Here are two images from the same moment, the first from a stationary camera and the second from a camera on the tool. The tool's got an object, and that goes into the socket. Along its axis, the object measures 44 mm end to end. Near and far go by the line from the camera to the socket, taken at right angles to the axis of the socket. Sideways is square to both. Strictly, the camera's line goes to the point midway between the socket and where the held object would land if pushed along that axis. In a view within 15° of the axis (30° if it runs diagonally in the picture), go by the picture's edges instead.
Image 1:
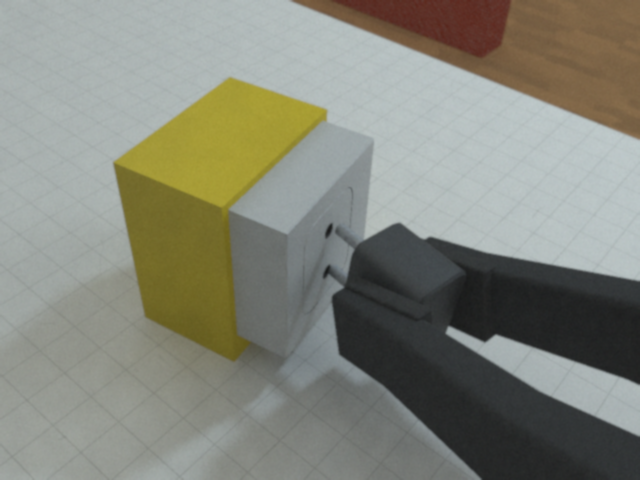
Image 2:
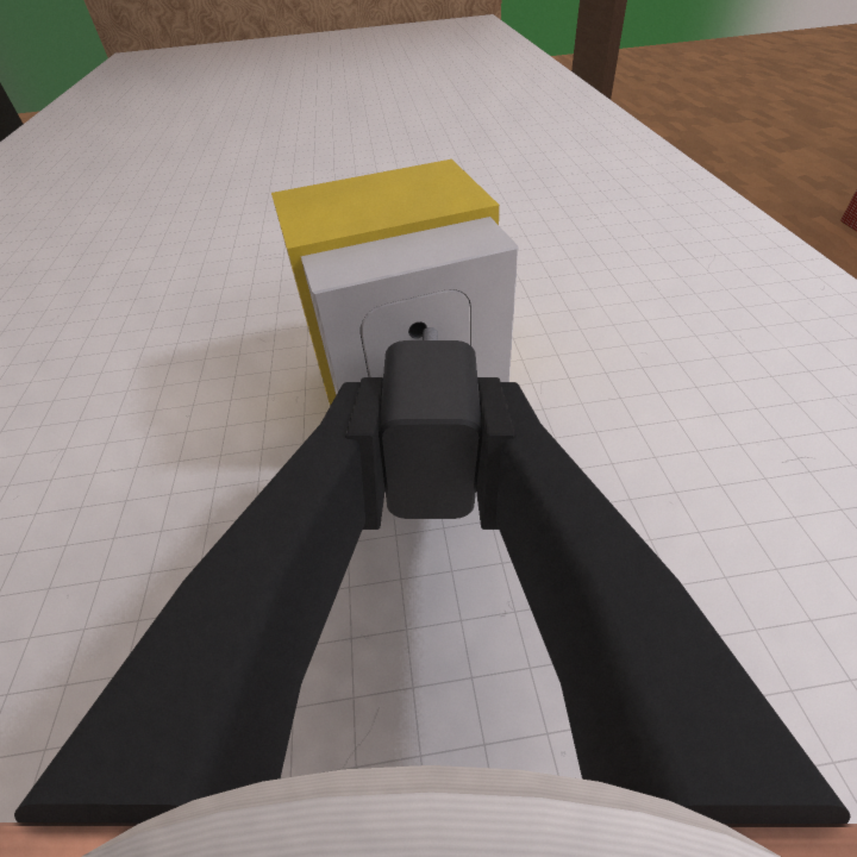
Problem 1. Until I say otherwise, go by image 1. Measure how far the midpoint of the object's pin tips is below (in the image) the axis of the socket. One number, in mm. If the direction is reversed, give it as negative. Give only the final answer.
-2

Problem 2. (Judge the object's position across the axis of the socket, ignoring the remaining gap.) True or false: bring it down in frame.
True

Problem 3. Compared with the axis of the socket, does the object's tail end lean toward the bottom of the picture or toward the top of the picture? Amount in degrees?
15.5 degrees down
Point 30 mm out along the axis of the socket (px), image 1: (409, 285)
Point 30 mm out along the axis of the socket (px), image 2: (454, 423)
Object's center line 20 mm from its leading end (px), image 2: (430, 406)
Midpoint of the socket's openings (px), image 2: (420, 356)
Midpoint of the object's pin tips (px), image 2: (430, 357)
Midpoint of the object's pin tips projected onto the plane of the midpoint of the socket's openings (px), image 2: (428, 354)

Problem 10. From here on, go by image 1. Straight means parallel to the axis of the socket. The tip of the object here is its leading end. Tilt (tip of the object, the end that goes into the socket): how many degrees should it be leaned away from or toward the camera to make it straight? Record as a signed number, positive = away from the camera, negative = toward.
-10.5°

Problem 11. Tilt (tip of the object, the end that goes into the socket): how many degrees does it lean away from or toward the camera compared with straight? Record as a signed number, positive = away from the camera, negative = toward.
10.5°
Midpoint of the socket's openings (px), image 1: (327, 251)
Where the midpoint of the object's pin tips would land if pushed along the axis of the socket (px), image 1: (331, 247)

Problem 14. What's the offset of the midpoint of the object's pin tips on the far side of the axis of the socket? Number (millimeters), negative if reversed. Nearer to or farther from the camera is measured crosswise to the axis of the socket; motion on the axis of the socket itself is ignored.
2

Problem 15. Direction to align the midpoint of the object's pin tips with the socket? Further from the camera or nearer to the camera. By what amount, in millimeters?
2 mm nearer
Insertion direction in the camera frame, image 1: [-0.87, -0.36, 0.35]
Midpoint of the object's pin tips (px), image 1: (335, 248)
